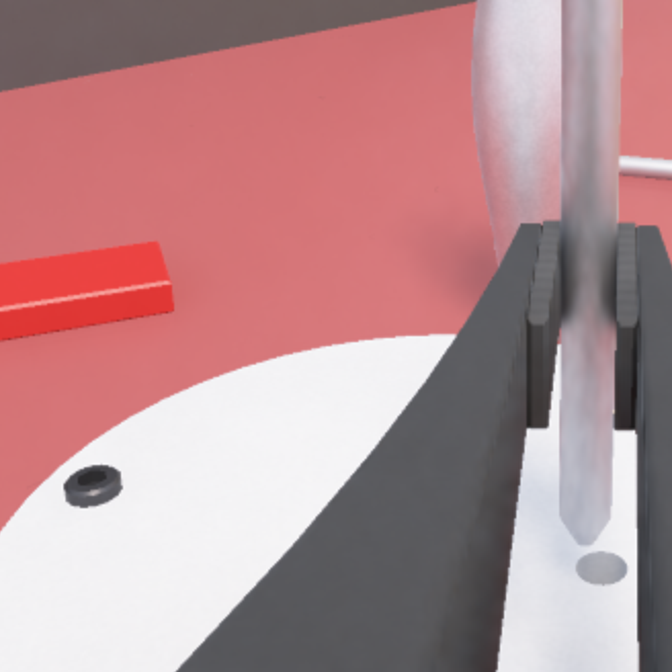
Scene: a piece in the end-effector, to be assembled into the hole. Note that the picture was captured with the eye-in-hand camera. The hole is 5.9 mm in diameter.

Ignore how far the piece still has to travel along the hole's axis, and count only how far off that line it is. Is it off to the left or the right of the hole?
left
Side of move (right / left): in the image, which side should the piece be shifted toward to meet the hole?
Right
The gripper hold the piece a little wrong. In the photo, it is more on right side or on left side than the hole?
Left side
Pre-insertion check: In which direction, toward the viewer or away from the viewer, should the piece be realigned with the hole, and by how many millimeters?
Away from the viewer, 3.7 mm
